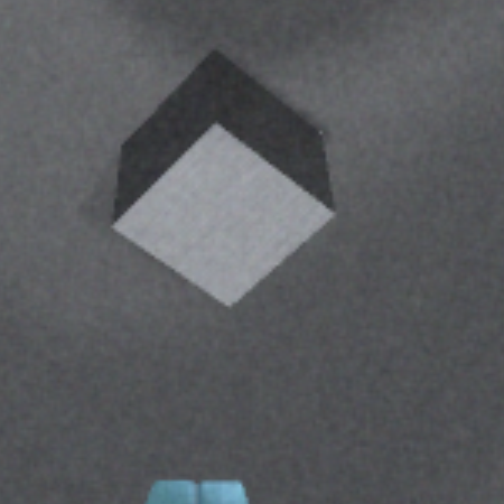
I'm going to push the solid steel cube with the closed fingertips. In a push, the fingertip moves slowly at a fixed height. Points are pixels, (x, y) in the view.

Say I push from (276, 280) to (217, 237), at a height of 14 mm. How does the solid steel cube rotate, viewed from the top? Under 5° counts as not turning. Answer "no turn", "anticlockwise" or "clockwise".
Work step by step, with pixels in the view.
In the view, it goes mostly left.
The center of mass is at (222, 177). Projected to the push's height, it's at (221, 166).
The push's line passes below the center of mass.
Pushing left, below the center of mass, turns it clockwise.
Answer: clockwise
